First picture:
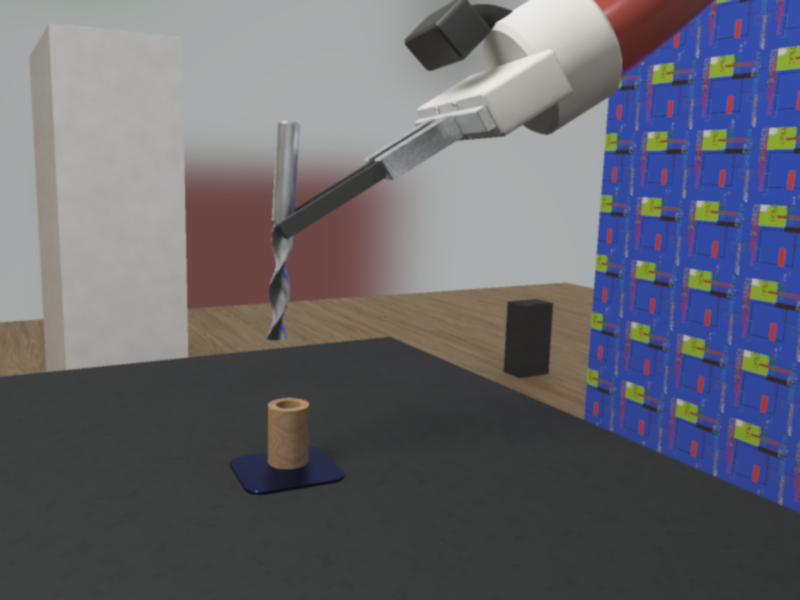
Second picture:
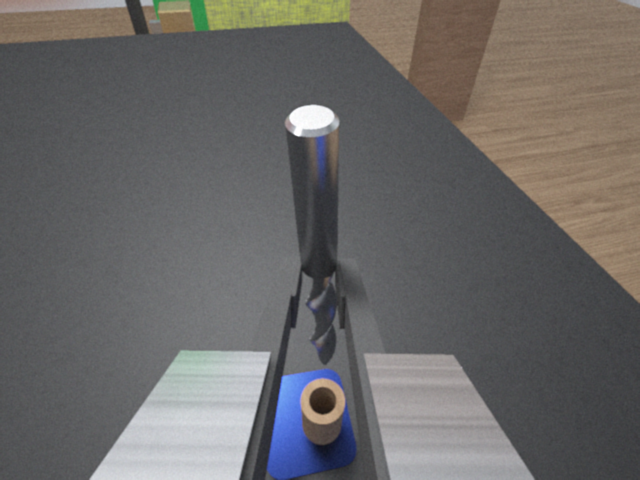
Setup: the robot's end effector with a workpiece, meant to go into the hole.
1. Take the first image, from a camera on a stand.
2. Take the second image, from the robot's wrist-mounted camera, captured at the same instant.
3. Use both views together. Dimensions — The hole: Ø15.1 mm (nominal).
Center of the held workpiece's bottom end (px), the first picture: [276, 339]
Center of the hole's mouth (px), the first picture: [288, 404]
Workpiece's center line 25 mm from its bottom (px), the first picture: [279, 297]
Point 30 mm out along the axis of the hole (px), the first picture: [288, 355]
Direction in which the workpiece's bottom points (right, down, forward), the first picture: [-0.08, 0.98, 0.20]
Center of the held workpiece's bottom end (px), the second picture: [323, 352]
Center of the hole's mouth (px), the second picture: [322, 400]
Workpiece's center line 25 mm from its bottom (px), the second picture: [322, 327]
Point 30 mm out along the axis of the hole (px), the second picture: [323, 376]
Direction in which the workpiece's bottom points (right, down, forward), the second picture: [0.02, 0.66, 0.75]
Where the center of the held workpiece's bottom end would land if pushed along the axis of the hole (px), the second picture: [321, 387]
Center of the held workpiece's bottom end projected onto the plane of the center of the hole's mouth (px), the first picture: [276, 405]
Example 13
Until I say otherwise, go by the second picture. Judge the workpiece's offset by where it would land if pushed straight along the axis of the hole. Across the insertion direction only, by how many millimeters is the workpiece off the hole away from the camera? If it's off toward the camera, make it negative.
+7.1 mm
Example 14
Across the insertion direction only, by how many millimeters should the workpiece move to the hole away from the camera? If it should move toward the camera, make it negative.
-7.1 mm
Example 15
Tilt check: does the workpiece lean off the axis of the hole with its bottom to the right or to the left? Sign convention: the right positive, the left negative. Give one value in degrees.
2
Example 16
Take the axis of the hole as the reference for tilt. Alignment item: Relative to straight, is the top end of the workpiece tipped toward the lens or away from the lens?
The top end is tipped 3° toward the lens.
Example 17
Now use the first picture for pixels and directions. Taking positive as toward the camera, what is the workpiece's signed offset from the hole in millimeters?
+1.2 mm
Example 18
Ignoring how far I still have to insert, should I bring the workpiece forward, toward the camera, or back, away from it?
I should bring it back.
